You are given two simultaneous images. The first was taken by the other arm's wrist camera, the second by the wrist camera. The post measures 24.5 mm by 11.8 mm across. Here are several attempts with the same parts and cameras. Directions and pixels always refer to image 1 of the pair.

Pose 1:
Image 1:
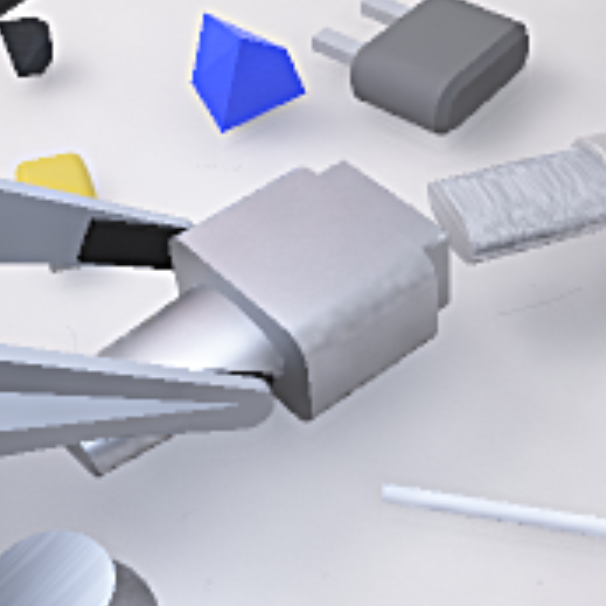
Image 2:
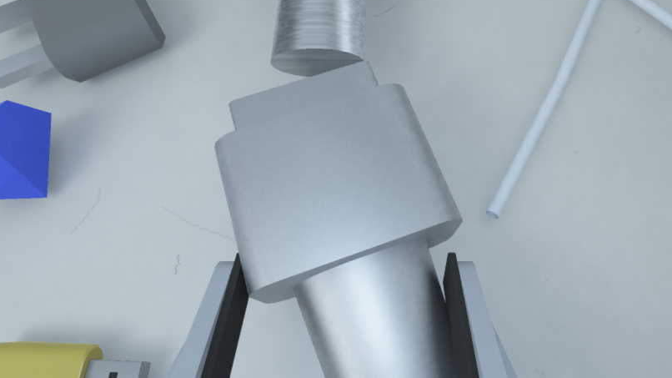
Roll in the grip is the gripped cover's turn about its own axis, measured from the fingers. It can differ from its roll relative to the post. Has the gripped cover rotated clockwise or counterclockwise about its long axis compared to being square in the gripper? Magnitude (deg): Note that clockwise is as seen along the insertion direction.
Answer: 1 deg counterclockwise

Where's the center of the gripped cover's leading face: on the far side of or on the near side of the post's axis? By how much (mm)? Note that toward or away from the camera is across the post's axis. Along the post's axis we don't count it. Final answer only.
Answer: 2.4 mm to the far side

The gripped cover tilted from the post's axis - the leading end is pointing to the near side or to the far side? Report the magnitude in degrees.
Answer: 12 deg to the far side
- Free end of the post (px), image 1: (450, 222)
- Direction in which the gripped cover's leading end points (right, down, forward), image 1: [0.77, -0.50, 0.40]

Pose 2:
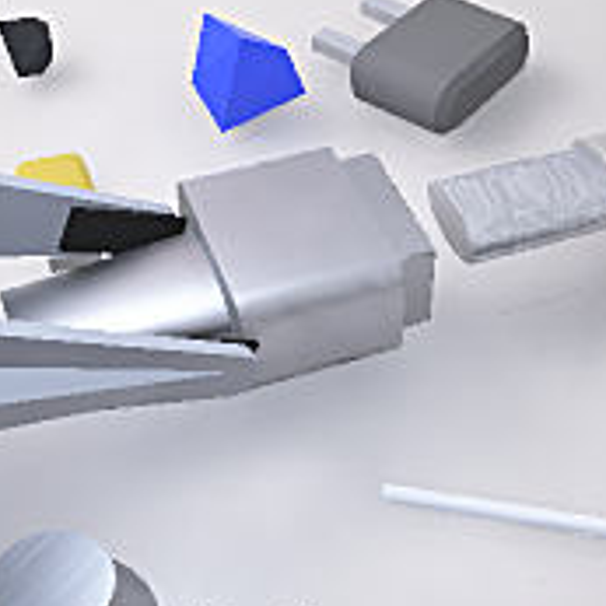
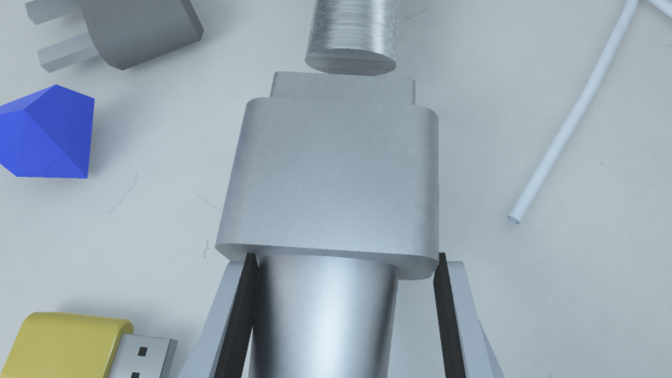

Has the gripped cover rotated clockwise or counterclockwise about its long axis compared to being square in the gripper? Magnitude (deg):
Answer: 0 deg

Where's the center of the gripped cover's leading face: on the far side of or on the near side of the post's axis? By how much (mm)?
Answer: 0.0 mm

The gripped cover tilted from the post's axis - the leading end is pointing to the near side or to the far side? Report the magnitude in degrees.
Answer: 0 deg
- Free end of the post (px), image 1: (450, 222)
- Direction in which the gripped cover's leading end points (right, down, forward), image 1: [0.94, -0.26, 0.23]

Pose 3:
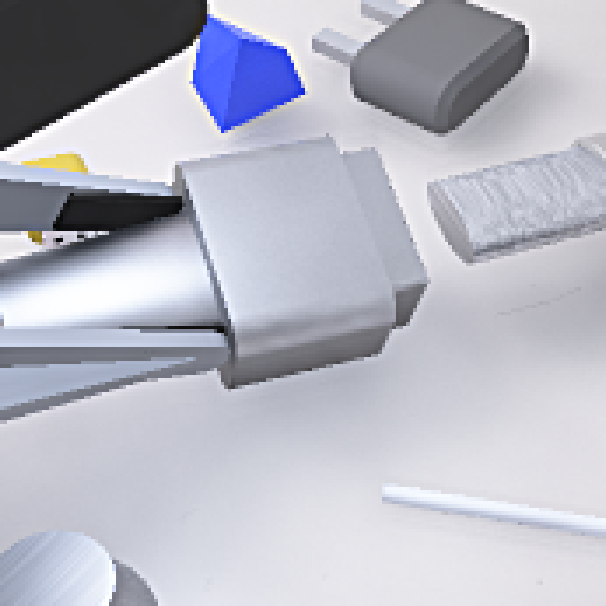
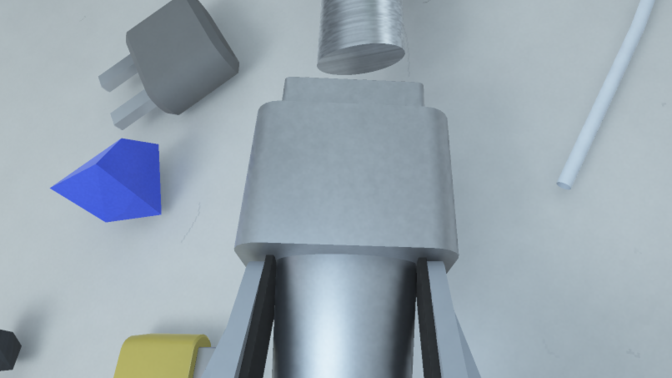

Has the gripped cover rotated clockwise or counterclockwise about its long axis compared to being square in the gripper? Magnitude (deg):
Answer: 3 deg clockwise

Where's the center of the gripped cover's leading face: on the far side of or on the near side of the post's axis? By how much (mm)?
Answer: 2.9 mm to the far side

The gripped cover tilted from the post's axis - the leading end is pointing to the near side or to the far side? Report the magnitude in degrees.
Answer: 2 deg to the far side
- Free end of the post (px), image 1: (450, 222)
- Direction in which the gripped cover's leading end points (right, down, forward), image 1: [0.94, -0.21, 0.28]

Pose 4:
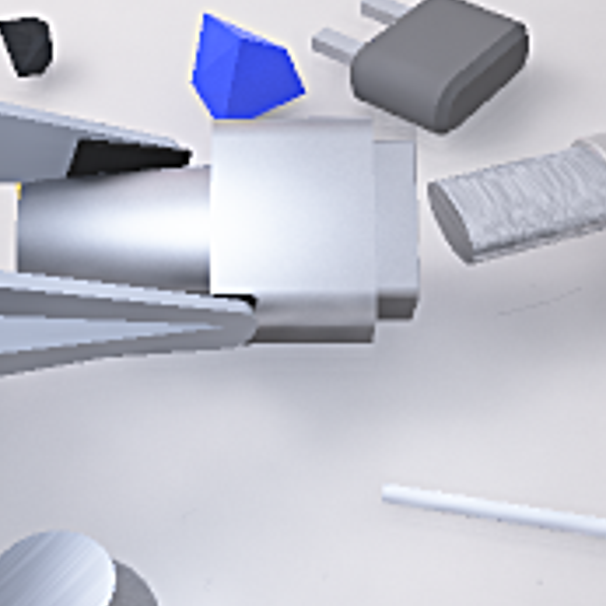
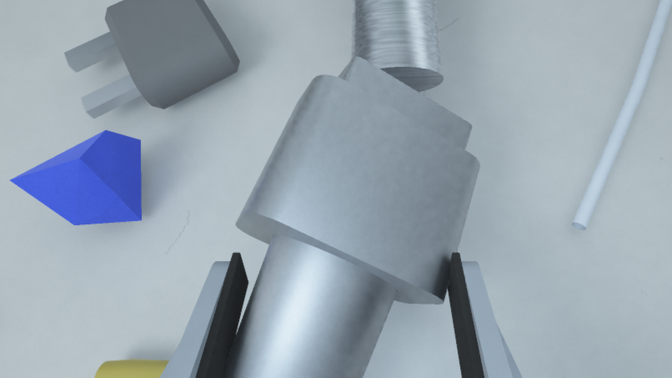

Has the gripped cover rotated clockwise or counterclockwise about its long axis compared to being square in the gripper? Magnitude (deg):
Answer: 25 deg clockwise

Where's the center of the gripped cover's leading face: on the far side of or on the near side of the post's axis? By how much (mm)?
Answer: 0.0 mm

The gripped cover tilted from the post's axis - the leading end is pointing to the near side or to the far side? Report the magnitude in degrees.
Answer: 14 deg to the near side
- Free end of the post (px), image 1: (450, 222)
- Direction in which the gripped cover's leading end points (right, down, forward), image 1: [1.00, -0.01, 0.01]

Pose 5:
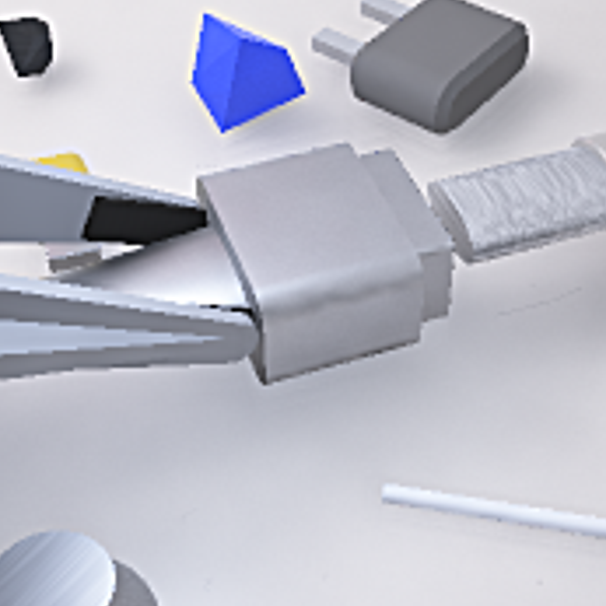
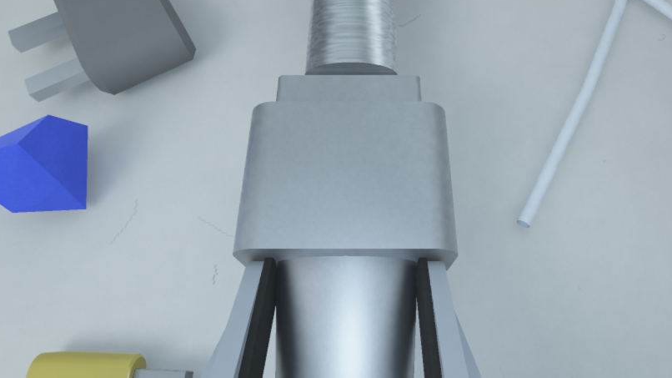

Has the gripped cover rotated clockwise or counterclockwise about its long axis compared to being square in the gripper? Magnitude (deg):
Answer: 0 deg

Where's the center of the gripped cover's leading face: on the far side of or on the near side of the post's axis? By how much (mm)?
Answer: 0.0 mm

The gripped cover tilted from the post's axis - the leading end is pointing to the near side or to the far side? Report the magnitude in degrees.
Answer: 0 deg
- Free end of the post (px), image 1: (450, 222)
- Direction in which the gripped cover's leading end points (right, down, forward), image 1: [0.94, -0.25, 0.24]

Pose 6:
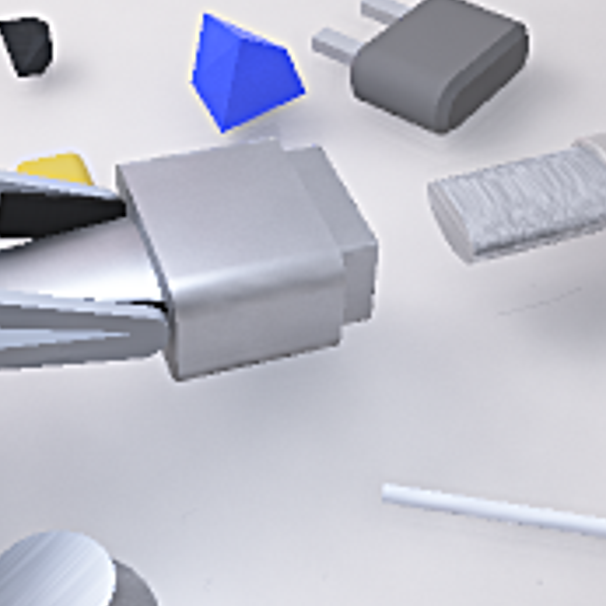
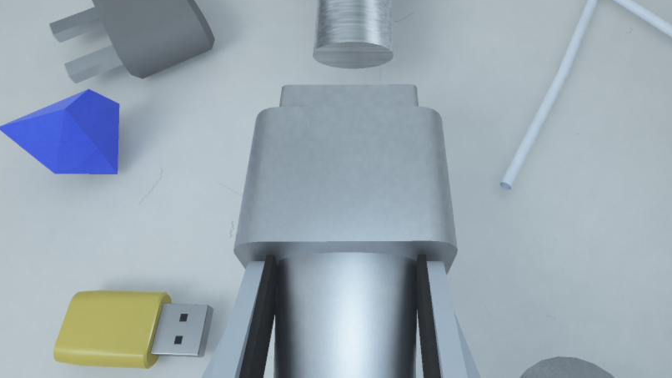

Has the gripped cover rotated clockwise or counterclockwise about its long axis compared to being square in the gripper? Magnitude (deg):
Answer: 0 deg

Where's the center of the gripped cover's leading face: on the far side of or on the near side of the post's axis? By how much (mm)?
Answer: 3.5 mm to the near side

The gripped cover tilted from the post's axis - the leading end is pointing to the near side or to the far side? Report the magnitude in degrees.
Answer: 3 deg to the far side
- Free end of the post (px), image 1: (450, 222)
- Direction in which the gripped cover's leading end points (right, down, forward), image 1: [0.94, -0.21, 0.28]
